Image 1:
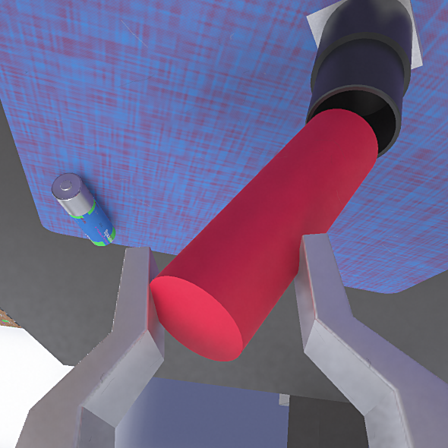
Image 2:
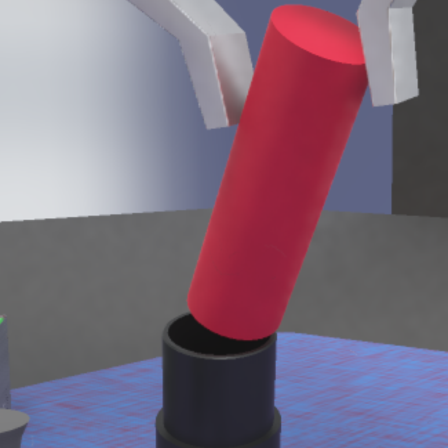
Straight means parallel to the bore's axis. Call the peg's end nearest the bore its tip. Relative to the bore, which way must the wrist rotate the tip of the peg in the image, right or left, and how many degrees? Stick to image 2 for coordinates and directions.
Right, 13 degrees
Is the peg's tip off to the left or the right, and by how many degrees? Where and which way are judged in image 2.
The left, 13°
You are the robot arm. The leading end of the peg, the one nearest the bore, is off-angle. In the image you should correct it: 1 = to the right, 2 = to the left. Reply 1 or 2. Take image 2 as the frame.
1
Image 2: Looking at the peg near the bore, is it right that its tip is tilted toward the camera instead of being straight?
No
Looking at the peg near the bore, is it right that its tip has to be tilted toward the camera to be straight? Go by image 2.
Yes
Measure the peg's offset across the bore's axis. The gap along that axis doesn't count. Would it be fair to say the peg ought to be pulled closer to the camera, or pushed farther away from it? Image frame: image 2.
pulled
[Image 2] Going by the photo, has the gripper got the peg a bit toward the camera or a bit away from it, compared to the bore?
A bit away from the camera, 2 mm.
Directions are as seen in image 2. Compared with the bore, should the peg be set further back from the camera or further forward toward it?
Further forward
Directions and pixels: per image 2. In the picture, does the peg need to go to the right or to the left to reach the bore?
It needs to go to the left.
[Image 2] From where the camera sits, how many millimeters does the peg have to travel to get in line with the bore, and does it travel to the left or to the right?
4 mm, to the left
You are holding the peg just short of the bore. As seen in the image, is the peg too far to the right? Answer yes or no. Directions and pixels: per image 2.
Yes
